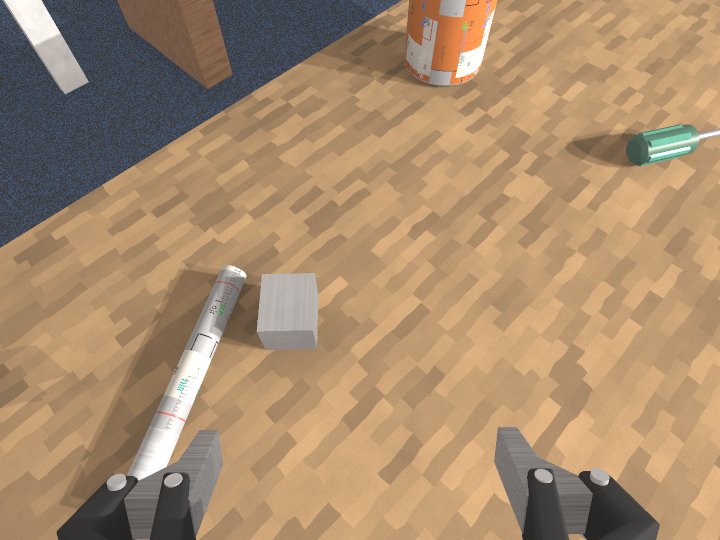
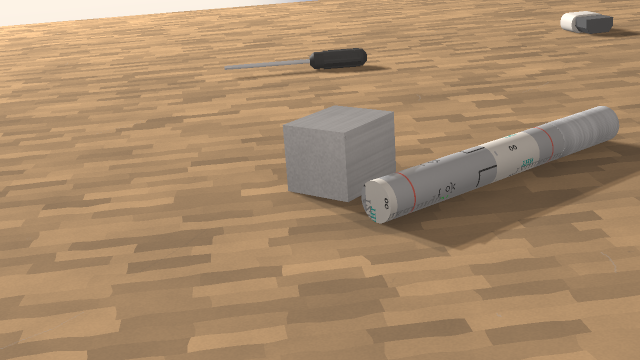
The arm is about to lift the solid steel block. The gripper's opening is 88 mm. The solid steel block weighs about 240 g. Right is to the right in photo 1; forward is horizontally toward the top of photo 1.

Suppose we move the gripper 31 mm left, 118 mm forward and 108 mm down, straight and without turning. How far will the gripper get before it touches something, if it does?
About 139 mm

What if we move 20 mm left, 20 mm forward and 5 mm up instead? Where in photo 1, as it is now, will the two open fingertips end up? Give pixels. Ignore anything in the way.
(166, 381) and (430, 379)

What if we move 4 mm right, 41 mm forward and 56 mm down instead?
(273, 376) and (463, 374)
